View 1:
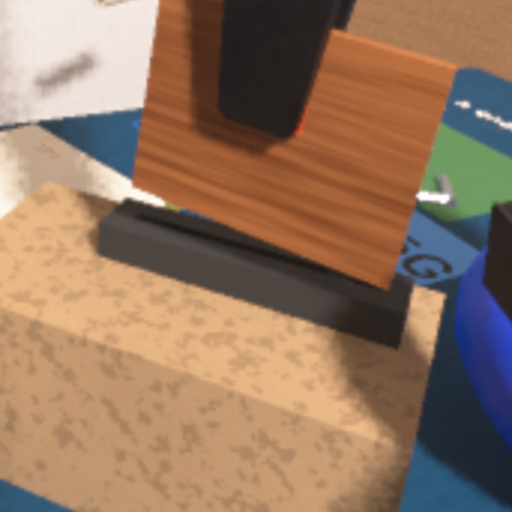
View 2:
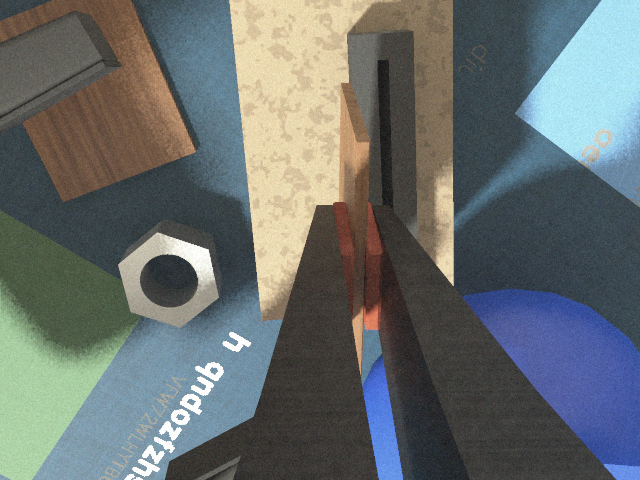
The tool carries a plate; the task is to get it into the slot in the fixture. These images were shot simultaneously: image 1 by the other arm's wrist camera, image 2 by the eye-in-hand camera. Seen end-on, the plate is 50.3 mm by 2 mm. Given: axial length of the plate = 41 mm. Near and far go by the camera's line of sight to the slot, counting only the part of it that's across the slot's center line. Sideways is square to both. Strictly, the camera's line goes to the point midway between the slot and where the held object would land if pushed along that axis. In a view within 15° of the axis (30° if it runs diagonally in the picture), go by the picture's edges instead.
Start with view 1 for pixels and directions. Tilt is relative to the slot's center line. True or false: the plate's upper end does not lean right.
false
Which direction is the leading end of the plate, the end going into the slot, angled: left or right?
left
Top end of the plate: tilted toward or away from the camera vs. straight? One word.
toward
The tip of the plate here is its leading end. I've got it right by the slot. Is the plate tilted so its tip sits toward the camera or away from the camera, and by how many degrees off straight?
Tip away from the camera, 3°
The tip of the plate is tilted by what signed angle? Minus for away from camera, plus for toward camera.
-3°
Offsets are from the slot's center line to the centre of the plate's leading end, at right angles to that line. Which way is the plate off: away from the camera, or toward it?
toward
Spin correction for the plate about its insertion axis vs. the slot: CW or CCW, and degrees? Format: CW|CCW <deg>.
CCW 4
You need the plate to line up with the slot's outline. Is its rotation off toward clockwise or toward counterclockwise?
It's off toward clockwise.
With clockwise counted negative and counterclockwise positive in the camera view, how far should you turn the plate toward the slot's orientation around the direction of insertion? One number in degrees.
+4°
